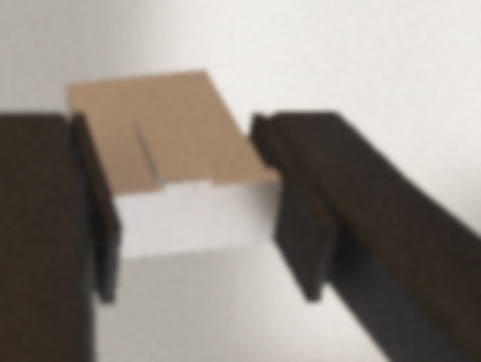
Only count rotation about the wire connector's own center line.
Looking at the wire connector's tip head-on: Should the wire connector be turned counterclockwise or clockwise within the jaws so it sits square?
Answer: Counterclockwise
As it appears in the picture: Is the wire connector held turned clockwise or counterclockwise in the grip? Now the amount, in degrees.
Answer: Counterclockwise, 7°
